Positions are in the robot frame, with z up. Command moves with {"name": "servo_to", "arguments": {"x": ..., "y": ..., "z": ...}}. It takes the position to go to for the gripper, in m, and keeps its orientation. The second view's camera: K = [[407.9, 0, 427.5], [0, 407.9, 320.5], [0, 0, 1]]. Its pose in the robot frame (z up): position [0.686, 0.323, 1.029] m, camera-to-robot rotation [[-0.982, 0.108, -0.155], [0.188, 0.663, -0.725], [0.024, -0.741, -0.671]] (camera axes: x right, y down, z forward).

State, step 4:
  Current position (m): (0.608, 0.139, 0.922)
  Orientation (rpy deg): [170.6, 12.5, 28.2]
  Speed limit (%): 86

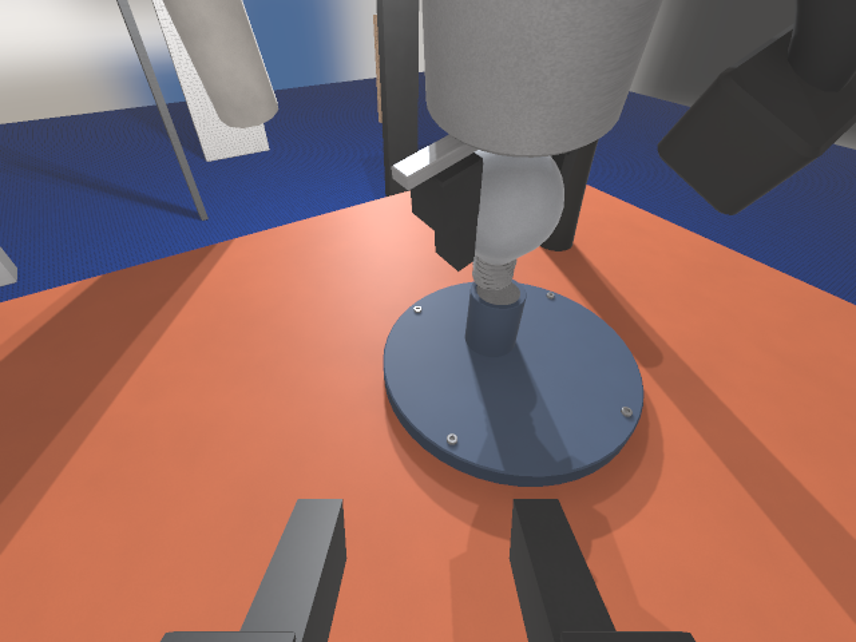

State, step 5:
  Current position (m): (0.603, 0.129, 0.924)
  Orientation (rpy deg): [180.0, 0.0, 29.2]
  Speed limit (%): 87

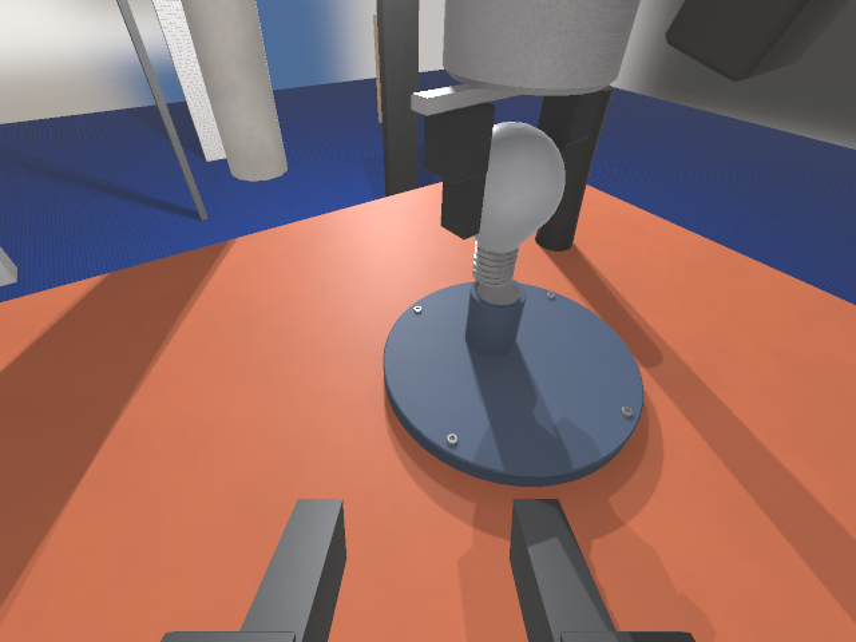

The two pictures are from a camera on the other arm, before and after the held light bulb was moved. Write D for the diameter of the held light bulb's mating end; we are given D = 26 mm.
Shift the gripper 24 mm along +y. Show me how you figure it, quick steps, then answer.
Now at (0.603, 0.129, 0.924)
Move by (0.000, 0.024, 0.000)
x: 0.603 + 0.000 = 0.603
y: 0.129 + 0.024 = 0.153
z: 0.924 + 0.000 = 0.924
So: {"name": "servo_to", "arguments": {"x": 0.603, "y": 0.153, "z": 0.924}}

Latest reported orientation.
[180.0, 0.0, 29.2]
